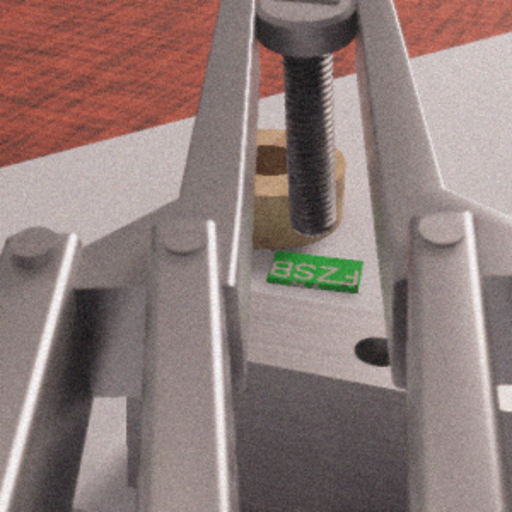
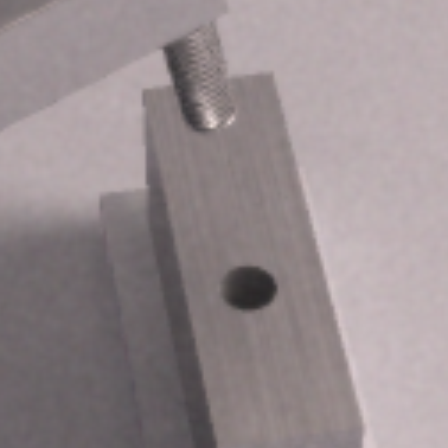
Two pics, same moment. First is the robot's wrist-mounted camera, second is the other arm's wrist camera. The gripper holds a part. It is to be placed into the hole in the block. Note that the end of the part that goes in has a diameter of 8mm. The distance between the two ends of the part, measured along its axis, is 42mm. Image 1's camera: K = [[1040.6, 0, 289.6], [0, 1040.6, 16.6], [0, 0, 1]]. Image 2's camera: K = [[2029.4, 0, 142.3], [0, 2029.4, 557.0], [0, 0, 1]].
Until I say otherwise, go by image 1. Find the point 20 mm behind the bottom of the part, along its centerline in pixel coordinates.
x=309, y=122

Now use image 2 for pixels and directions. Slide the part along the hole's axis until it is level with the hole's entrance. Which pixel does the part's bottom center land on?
x=211, y=230

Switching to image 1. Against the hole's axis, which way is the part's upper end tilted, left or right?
left

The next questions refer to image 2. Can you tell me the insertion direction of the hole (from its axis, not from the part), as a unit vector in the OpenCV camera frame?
[0.03, 0.52, 0.85]

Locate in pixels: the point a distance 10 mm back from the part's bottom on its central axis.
x=196, y=64

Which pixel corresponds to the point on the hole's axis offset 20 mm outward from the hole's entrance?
x=249, y=198

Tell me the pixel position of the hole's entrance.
x=248, y=288

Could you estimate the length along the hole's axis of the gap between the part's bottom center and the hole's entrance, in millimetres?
25 mm

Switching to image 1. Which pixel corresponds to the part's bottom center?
x=313, y=222

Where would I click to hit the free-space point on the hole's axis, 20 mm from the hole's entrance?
x=386, y=250

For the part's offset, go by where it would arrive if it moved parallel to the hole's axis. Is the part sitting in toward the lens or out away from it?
in

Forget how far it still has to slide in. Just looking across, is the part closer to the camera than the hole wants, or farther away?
closer

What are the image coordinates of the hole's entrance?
x=378, y=351

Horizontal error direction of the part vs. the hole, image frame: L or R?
L

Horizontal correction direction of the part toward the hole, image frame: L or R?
R

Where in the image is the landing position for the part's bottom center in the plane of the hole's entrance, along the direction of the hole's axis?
x=306, y=350

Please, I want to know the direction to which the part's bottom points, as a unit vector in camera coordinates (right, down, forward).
[0.04, 0.88, 0.46]

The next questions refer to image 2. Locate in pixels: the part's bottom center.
x=210, y=114

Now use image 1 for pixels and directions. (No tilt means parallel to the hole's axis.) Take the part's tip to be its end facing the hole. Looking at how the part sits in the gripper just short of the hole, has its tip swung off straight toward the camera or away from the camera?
Its tip has swung 10.7° away from the camera.

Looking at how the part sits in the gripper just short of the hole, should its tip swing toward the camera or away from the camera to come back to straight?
Its tip should swing 10.7° toward the camera.

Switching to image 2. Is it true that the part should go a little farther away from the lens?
No

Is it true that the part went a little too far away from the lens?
Yes
